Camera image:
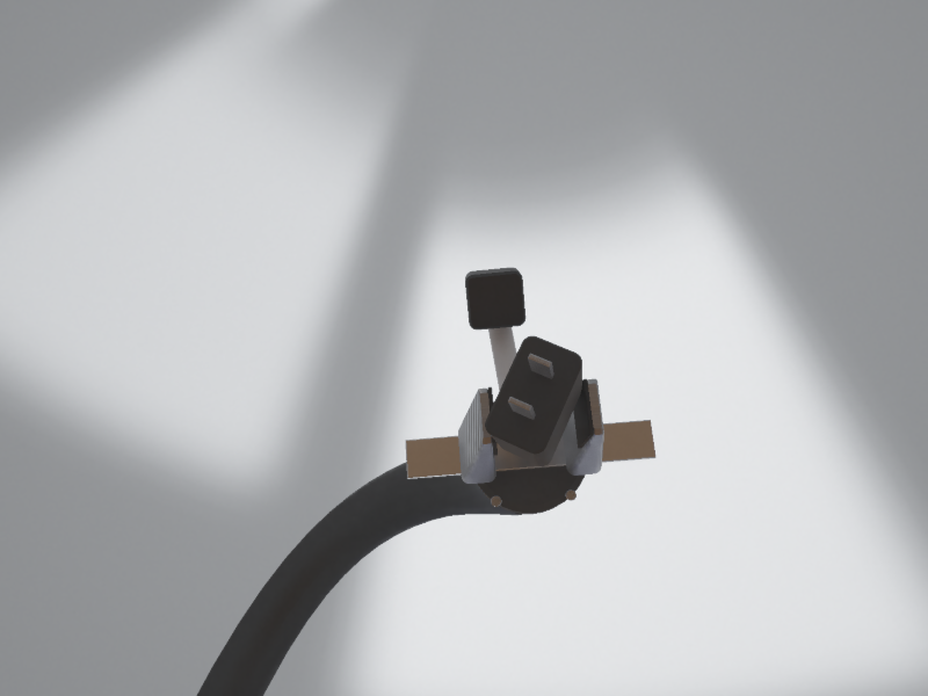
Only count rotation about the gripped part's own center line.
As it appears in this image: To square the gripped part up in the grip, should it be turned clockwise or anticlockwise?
anticlockwise
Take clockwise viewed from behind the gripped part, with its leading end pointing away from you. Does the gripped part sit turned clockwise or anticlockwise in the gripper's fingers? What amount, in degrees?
anticlockwise, 30°
